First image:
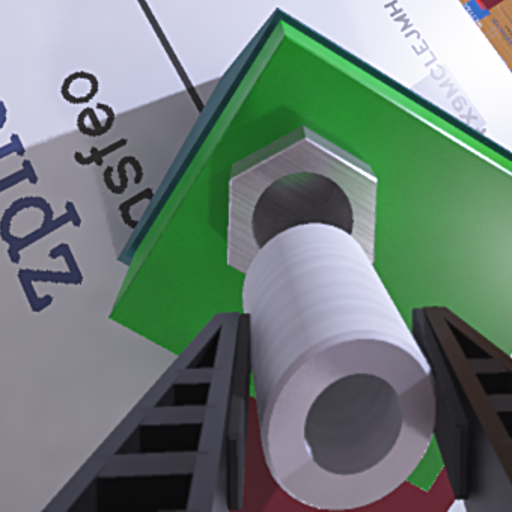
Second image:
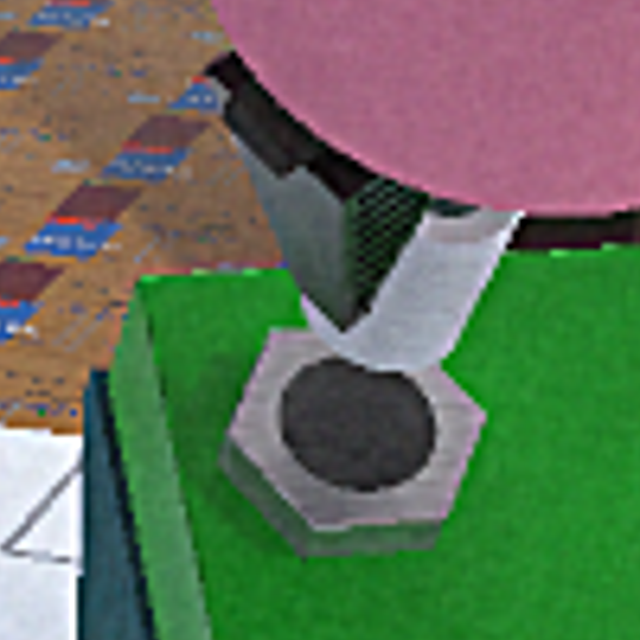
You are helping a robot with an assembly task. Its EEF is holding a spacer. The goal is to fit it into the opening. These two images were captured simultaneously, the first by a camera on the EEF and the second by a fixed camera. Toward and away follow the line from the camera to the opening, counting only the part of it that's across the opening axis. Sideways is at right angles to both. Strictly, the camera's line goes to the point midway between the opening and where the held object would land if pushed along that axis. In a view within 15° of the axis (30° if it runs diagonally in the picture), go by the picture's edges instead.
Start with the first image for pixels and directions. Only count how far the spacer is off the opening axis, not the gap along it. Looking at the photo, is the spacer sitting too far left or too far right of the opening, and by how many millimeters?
Too far left, 1.0 mm

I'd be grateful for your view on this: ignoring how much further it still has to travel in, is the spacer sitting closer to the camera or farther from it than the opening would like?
closer

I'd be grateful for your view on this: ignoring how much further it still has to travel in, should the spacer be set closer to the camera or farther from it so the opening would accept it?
farther

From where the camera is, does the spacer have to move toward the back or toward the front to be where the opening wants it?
back

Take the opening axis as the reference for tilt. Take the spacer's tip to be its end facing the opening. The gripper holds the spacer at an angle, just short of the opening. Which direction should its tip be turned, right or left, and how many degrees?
Right, 6 degrees
